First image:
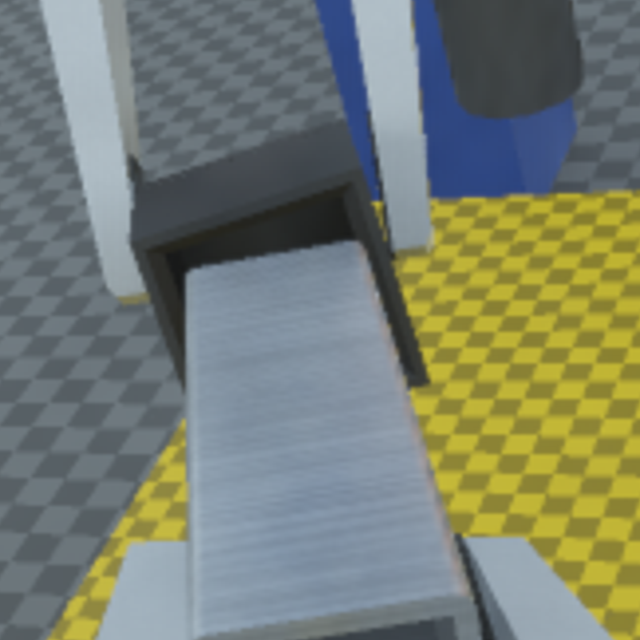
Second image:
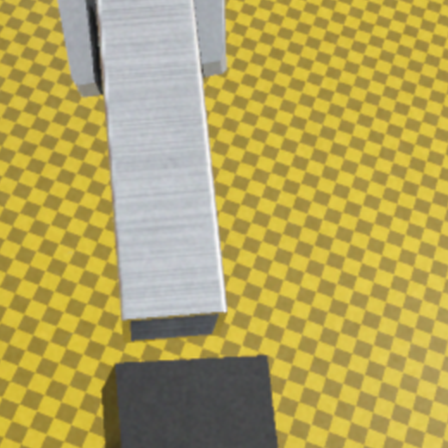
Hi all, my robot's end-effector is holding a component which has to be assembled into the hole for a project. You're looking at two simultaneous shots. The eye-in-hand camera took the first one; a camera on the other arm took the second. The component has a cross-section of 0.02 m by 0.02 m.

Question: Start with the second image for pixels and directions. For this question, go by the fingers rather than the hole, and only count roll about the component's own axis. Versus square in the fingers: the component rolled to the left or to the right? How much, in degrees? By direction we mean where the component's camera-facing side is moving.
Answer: Right, 10°

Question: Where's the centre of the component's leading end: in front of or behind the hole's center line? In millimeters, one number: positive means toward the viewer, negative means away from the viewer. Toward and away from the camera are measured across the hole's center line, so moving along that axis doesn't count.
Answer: 0.2

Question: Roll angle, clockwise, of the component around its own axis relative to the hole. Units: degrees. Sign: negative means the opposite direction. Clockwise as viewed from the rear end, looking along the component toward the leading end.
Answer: 8
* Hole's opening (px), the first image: (282, 314)
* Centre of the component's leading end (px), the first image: (287, 339)
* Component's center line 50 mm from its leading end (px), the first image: (319, 541)
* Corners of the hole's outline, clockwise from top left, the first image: (163, 259), (343, 200), (398, 368), (223, 423)
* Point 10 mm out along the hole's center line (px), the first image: (286, 344)
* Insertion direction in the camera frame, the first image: [0.01, -0.33, 0.95]
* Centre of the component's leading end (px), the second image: (172, 328)
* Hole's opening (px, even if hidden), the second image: (178, 373)
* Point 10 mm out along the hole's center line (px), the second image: (173, 324)
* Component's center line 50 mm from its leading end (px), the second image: (151, 97)
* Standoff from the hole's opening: 9.2 mm
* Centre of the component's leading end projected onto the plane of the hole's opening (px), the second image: (177, 373)
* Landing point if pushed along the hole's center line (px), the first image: (283, 311)
